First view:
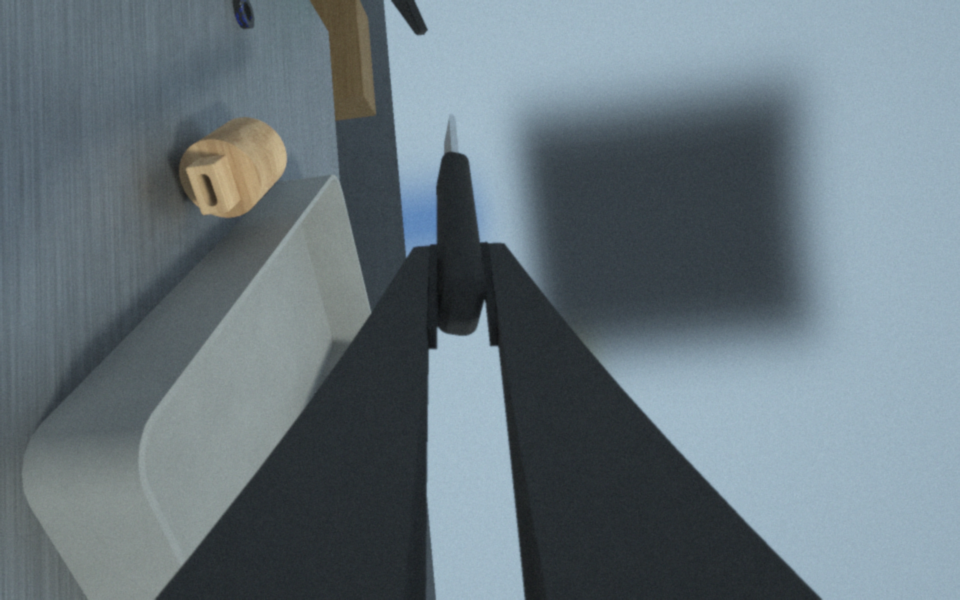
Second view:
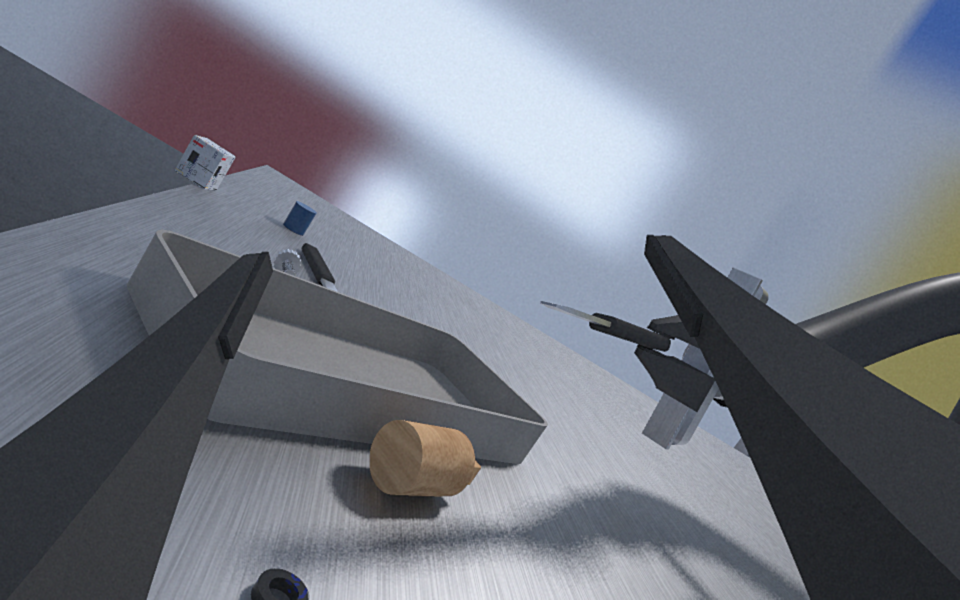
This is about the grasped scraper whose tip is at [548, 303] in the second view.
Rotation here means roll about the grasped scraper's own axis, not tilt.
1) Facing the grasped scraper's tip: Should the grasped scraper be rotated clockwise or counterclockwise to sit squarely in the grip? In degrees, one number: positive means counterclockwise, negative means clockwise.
-14
